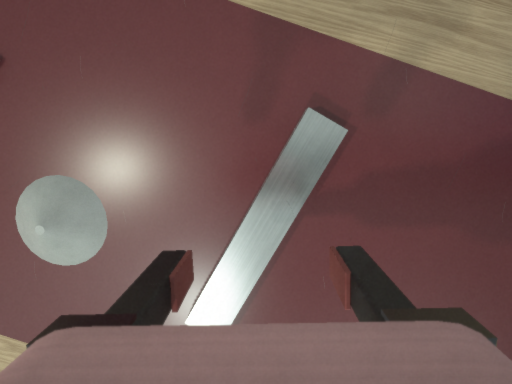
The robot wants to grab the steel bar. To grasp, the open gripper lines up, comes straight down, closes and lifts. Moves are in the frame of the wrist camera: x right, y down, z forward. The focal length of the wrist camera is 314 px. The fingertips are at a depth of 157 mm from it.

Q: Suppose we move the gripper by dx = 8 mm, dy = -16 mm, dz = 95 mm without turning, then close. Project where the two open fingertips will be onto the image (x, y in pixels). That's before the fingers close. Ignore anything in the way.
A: (227, 217) and (312, 215)

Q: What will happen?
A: It slips out of the fingers as they lift.
